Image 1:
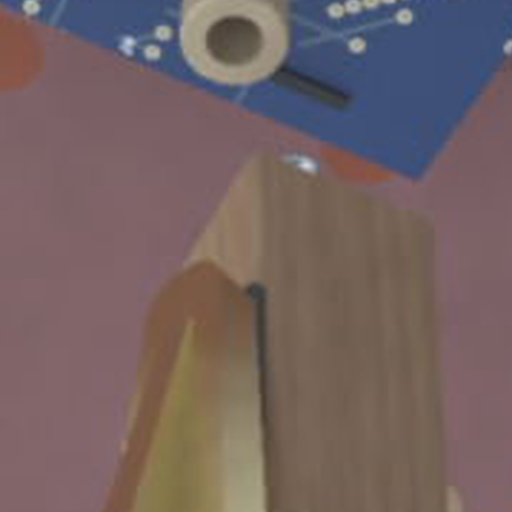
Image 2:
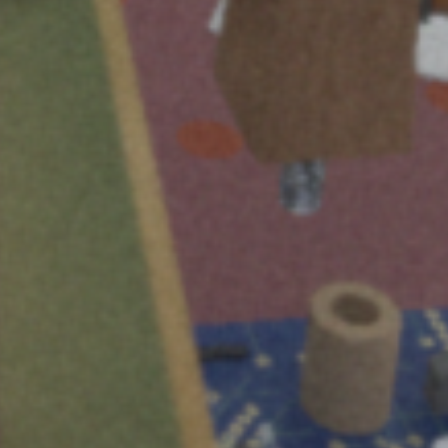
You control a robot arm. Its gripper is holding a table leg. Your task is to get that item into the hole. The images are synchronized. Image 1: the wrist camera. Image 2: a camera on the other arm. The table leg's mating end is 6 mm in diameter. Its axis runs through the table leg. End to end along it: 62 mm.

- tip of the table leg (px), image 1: (293,175)
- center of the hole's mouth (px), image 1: (234,41)
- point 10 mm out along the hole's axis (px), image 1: (233,90)
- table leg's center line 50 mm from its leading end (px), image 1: (315,498)
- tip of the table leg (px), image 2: (299,201)
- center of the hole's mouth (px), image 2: (355,310)
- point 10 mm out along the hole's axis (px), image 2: (362,252)
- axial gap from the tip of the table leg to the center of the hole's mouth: 17.3 mm
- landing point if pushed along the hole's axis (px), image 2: (288,302)
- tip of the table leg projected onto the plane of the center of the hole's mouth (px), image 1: (292,87)
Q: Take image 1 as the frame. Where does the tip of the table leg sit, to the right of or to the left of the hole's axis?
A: right
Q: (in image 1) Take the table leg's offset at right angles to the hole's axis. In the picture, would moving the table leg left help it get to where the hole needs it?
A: Yes
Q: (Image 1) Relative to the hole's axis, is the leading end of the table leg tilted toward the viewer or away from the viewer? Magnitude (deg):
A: away, 1.3°
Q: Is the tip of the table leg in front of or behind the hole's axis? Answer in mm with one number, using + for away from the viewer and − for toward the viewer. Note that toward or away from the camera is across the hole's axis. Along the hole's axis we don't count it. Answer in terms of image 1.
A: 6.4
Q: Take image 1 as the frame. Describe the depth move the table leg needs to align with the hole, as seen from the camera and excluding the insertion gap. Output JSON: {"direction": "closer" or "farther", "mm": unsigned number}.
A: {"direction": "closer", "mm": 6.4}
